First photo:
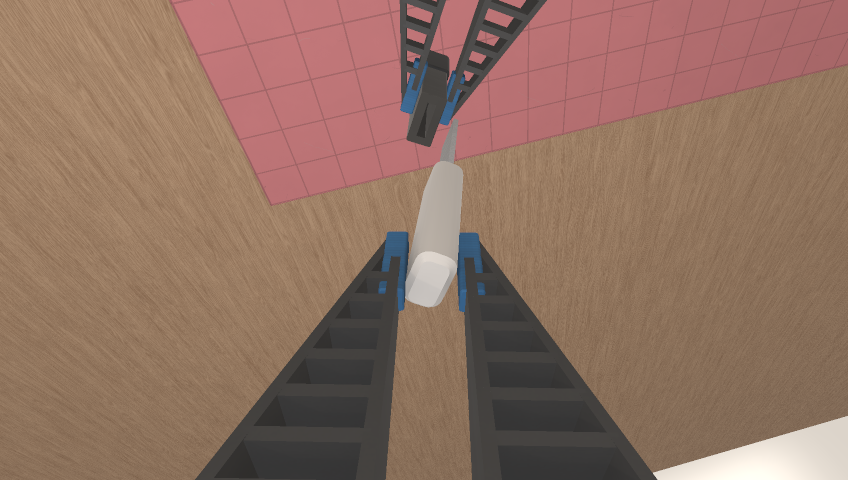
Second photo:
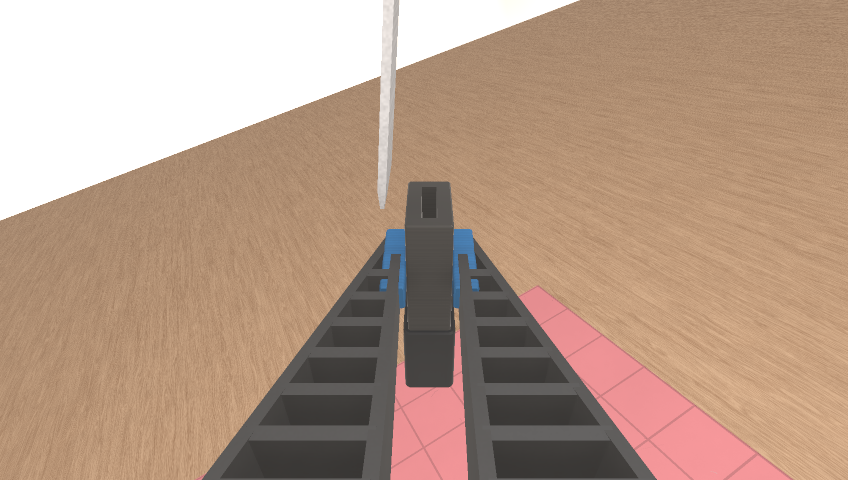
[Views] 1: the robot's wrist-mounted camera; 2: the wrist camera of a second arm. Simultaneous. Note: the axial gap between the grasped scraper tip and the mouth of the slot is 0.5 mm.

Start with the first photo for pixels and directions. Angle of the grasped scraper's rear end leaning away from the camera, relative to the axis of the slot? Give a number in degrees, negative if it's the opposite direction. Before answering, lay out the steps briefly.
Tip at [450, 128]
50 mm back along its center line: [445, 169]
If it were straight, that would be at [452, 180]
The difference has a component of 9.8 px closer to the camera
At about 2.01 px/mm, that's 9.8 / 2.01 = 4.9 mm
Its rear end leans asin(4.9 / 50) = 6° that way, so its tip points farther from the camera
Answer: -6

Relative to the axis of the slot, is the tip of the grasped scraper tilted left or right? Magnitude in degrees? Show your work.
Tip at [450, 128]
50 mm back along its center line: [445, 169]
If it were straight, that would be at [452, 180]
The difference has a component of 7.5 px left
At about 2.33 px/mm, that's 7.5 / 2.33 = 3.2 mm
Its rear end leans asin(3.2 / 50) = 4° that way, so its tip points right
Answer: right, 4°

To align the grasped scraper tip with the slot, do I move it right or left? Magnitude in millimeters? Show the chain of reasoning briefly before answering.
Tip at [450, 128], slot at [426, 120]
Gap along the axis ≈ 0.5 mm
Pushed straight in, it lands at [450, 128]
Its miss has a component of 24.9 px right
Scale that way ≈ 1.94 px/mm
Offset = 24.9 / 1.94 = 12.8 mm
Answer: left, 12.8 mm

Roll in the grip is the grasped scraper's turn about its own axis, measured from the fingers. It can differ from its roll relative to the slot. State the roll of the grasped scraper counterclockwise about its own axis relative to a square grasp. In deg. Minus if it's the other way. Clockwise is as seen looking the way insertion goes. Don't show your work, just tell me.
-19

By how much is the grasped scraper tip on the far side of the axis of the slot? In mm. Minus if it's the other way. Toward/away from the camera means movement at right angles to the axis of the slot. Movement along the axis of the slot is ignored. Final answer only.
3.9

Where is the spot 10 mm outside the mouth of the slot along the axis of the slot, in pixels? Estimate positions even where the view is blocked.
[425, 129]

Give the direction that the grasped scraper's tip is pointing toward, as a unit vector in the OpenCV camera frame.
[0.09, -0.54, 0.84]

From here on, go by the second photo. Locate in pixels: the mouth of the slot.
[429, 201]

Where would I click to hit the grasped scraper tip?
[383, 200]

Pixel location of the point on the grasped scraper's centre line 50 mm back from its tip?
[391, 18]

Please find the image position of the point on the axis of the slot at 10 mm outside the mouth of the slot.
[429, 170]

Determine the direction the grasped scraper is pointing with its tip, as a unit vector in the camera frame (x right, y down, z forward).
[-0.09, 0.80, 0.59]

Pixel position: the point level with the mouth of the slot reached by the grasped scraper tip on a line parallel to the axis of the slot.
[384, 201]

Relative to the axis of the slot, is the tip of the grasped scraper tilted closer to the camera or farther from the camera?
farther

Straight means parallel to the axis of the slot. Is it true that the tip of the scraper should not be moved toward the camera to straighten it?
No
